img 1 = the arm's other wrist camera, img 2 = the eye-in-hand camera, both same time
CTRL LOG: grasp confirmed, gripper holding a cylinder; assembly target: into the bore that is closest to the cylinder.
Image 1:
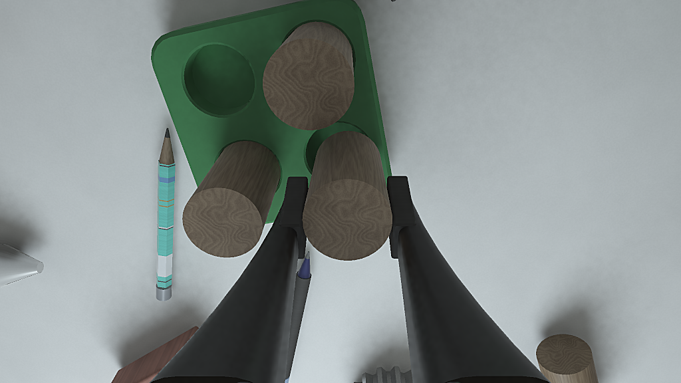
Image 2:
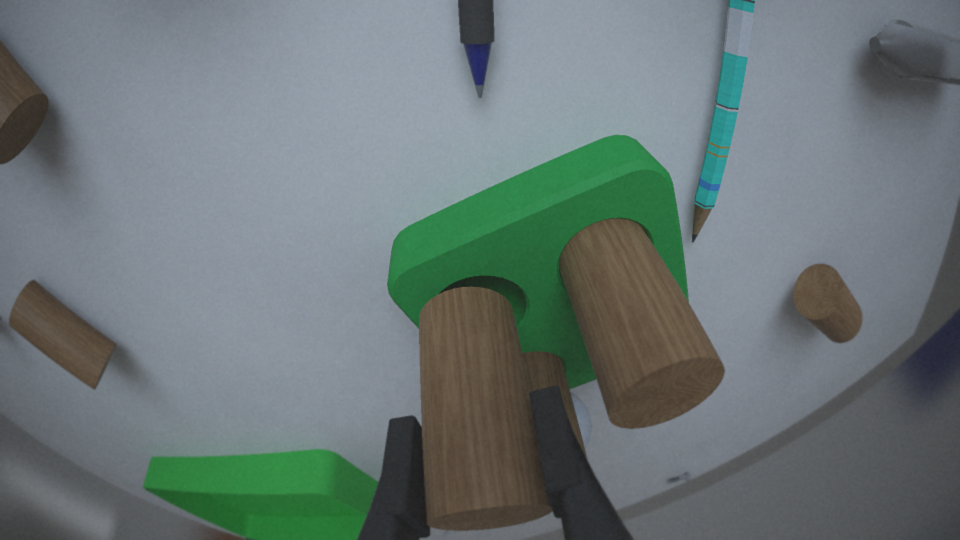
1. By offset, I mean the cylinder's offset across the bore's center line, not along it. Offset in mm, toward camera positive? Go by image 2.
1 mm
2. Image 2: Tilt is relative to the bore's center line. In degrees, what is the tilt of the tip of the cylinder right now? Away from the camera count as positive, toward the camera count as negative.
-3°
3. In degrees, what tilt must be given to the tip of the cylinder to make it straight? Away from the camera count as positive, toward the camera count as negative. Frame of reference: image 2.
+3°
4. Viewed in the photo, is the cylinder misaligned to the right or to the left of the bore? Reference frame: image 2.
Left
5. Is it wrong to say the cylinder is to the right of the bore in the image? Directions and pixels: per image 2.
Yes
